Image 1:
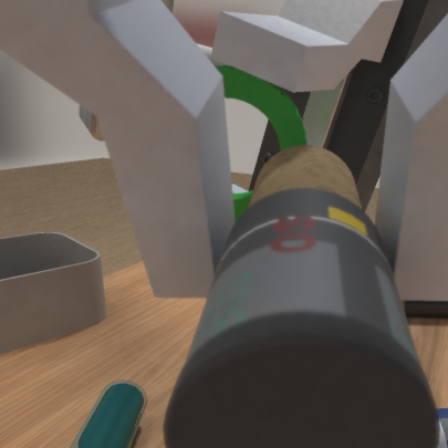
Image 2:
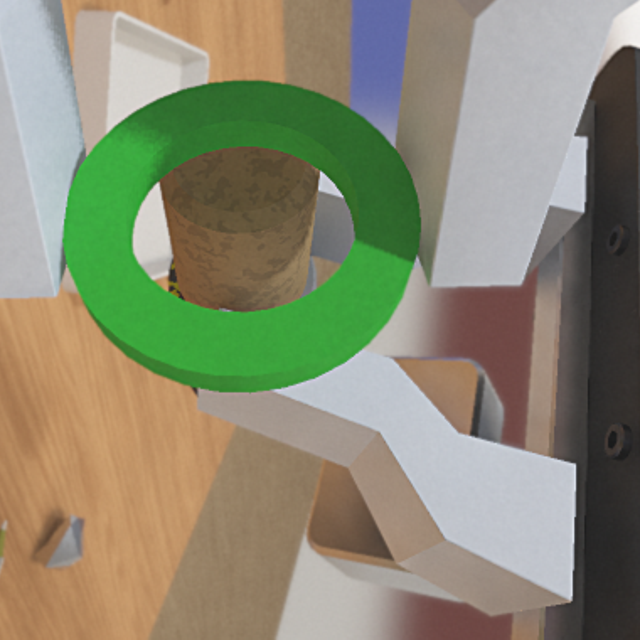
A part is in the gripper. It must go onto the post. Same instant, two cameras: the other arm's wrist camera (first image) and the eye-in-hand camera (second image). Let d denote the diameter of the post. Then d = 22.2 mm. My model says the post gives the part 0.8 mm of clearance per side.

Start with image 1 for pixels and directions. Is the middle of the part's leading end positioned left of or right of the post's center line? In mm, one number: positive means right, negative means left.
-18.8
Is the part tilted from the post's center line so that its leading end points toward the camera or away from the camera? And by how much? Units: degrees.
toward, 1°
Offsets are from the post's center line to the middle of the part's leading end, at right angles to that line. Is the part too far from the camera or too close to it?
Too close to the camera, by 1.2 mm.
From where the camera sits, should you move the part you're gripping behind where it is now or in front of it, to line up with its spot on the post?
Behind
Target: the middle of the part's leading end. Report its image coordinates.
[229, 151]
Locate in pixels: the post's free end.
[305, 192]
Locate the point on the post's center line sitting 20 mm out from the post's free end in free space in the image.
[305, 165]
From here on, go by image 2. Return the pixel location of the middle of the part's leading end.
[244, 231]
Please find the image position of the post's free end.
[238, 156]
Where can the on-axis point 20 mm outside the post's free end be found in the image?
[235, 40]
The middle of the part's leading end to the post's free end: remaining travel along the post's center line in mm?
10.3 mm
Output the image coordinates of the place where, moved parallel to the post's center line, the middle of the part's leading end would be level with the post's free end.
[245, 278]
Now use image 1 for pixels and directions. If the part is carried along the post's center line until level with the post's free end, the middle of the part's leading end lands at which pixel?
[222, 164]
